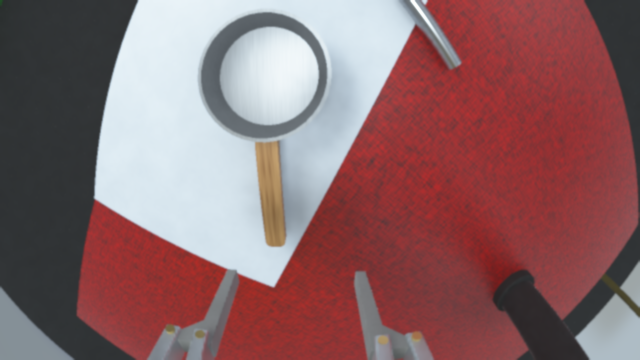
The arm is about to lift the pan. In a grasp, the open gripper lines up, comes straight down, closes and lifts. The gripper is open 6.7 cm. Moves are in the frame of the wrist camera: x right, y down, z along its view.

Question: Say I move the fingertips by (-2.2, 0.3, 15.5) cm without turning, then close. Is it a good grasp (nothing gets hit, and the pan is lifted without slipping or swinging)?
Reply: No

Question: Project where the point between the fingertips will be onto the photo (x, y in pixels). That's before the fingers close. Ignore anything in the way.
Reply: (288, 231)

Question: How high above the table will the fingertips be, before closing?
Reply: 1.8 cm
